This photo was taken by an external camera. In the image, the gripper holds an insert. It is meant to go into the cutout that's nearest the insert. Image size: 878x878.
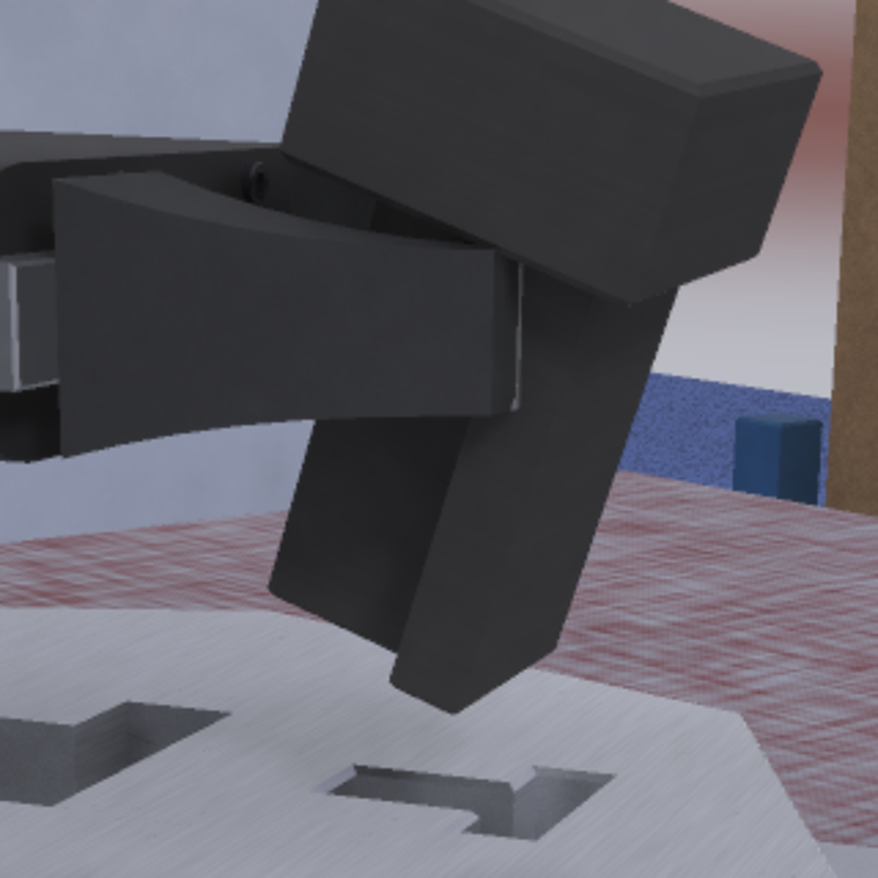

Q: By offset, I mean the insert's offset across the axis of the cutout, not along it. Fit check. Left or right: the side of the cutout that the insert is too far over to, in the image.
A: Left

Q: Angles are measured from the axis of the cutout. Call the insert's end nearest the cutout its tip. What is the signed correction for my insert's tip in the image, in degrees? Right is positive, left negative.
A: 16°

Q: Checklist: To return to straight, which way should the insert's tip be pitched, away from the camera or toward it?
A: The tip should be pitched 11° toward the camera.

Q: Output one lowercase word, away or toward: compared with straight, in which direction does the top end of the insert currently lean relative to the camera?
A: toward

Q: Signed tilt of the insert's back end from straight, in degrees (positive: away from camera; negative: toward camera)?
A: -11°

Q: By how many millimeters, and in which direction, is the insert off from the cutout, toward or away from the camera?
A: 2 mm toward the camera

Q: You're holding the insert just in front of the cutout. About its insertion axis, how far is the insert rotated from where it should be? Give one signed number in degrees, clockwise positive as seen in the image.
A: +3°

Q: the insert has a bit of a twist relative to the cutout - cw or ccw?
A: cw
